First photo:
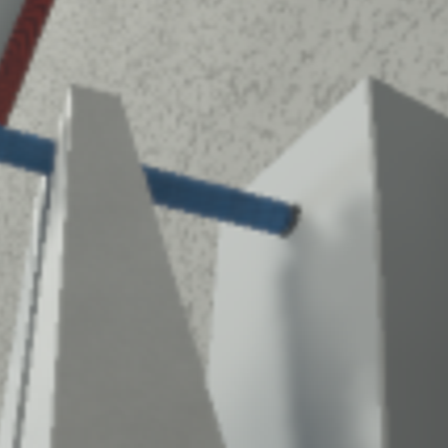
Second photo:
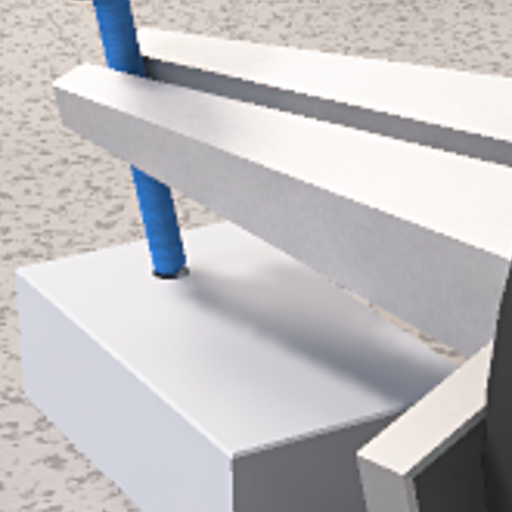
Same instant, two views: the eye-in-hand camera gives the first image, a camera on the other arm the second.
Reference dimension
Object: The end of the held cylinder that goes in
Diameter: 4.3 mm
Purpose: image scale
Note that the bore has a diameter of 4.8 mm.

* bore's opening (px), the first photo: [288, 220]
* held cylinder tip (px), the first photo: [285, 219]
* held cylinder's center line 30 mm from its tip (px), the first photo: [48, 157]
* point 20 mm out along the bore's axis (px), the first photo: [148, 156]
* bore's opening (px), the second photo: [171, 272]
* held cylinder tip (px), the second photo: [171, 269]
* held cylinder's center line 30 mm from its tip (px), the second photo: [124, 58]
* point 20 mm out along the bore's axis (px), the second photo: [164, 123]
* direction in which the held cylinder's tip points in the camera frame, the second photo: [0.17, 0.87, 0.47]
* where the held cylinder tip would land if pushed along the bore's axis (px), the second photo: [171, 272]
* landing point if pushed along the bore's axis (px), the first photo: [288, 220]
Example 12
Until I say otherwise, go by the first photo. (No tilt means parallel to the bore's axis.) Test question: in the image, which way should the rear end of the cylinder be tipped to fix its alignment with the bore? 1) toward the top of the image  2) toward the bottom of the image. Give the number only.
1
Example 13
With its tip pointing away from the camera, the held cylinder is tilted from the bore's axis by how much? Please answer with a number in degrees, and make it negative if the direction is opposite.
-6
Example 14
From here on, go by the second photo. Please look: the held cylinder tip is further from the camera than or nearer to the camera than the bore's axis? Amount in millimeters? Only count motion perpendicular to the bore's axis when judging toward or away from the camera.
0.0 mm
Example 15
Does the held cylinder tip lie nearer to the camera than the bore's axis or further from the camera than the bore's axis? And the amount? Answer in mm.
0.0 mm
